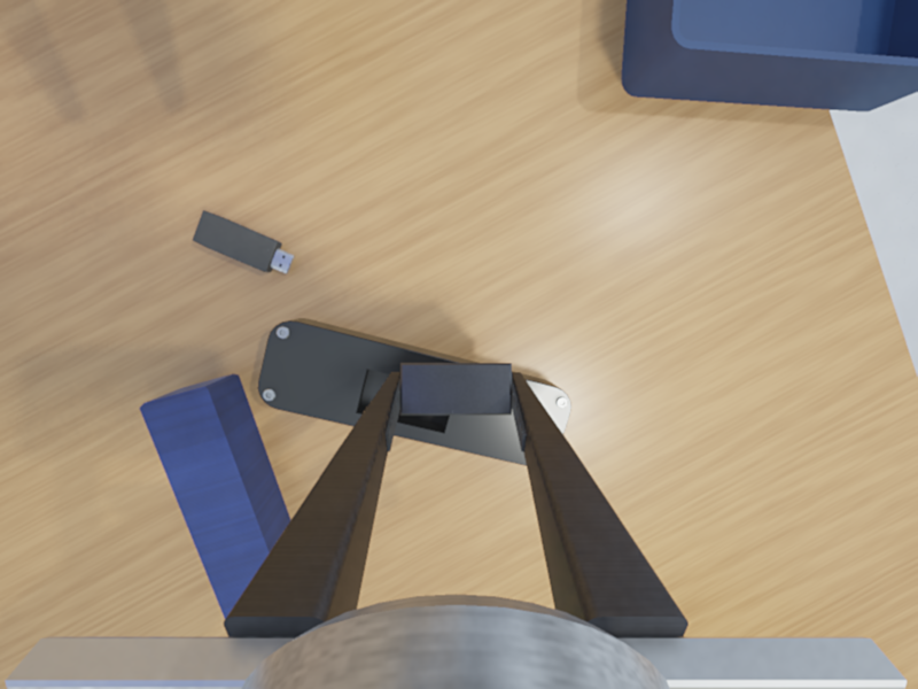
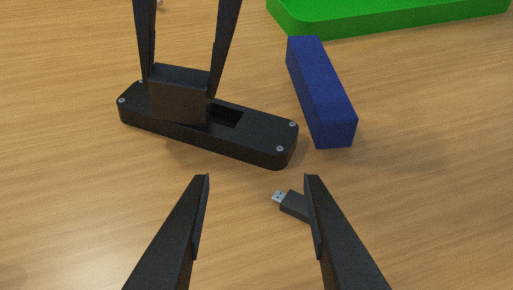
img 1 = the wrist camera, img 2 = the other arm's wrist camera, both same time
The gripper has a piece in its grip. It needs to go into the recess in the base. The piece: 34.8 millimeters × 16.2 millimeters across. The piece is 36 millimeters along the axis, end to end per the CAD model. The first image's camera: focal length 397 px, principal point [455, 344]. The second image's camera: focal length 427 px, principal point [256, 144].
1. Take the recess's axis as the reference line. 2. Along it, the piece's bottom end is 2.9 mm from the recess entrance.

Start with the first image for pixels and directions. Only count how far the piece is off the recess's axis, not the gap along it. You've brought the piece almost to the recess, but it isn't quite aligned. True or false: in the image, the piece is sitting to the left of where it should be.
False
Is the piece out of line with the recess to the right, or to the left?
right
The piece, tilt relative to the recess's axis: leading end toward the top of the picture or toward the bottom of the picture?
down
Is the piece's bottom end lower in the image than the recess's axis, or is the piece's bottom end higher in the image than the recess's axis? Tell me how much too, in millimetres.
higher, 8.2 mm
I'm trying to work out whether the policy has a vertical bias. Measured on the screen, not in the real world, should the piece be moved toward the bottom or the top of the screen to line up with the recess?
Bottom
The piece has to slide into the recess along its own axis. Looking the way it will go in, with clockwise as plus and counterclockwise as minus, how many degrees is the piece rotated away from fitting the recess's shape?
-15°
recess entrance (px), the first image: [406, 401]
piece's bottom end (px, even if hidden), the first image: [455, 382]
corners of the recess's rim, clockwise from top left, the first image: [366, 368], [456, 390], [444, 433], [355, 413]
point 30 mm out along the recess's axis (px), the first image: [403, 426]
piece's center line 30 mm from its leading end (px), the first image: [455, 387]
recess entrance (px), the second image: [214, 112]
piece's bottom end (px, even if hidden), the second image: [182, 114]
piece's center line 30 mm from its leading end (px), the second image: [180, 82]
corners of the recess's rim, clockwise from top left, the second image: [196, 97], [244, 112], [233, 128], [183, 113]
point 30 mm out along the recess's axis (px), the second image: [212, 76]
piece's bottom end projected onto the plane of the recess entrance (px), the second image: [182, 117]
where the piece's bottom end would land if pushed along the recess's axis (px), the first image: [455, 381]
